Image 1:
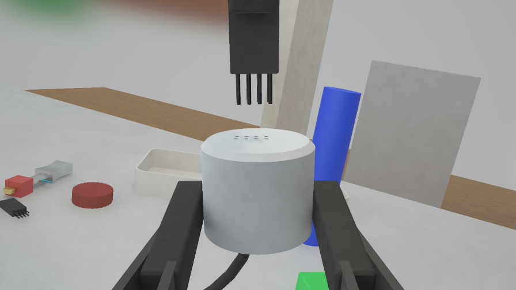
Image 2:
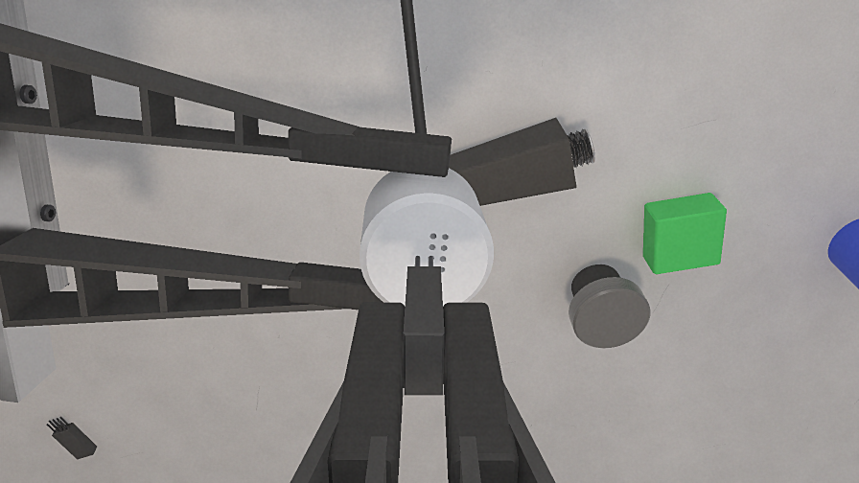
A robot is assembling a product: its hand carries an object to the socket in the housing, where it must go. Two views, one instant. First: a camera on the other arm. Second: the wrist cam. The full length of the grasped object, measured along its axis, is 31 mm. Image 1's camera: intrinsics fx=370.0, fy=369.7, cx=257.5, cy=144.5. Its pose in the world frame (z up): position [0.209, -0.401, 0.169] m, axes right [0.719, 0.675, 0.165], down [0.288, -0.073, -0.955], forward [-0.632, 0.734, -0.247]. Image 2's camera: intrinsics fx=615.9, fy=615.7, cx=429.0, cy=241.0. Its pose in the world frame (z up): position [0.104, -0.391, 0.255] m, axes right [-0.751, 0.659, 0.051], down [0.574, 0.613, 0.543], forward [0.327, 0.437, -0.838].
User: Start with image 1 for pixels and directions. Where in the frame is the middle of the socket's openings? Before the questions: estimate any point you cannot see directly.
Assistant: [251, 137]
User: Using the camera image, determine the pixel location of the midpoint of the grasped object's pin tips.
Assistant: [254, 103]
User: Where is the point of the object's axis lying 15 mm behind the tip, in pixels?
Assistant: [253, 39]
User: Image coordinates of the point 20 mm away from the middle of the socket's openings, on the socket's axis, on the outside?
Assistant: [251, 58]
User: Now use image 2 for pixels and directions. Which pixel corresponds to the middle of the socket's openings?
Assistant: [437, 253]
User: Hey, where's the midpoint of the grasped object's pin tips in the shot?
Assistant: [424, 275]
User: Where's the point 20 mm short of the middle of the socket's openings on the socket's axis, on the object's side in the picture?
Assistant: [445, 299]
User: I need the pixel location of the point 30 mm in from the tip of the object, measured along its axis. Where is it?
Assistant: [423, 361]
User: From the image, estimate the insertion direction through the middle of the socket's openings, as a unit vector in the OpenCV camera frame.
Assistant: [-0.06, -0.40, 0.92]
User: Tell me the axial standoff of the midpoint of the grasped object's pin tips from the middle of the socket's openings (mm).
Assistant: 9.4 mm
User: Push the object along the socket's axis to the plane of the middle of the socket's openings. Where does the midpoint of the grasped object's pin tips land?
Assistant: [422, 255]
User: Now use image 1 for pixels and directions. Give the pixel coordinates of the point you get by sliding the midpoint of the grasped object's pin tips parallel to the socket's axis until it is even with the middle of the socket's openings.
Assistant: [254, 140]
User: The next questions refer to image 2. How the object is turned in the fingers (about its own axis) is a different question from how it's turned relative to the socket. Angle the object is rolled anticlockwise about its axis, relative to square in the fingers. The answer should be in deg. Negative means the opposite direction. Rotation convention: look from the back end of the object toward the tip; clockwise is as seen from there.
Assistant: 0
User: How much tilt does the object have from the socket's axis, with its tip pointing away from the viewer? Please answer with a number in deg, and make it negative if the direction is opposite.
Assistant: 1
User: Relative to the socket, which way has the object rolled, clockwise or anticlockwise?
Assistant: anticlockwise
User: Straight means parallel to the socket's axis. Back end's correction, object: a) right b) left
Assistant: a
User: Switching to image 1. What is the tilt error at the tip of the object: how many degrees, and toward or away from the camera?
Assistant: 3° away from the camera
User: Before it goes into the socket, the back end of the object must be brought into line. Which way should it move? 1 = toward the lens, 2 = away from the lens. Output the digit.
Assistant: 2
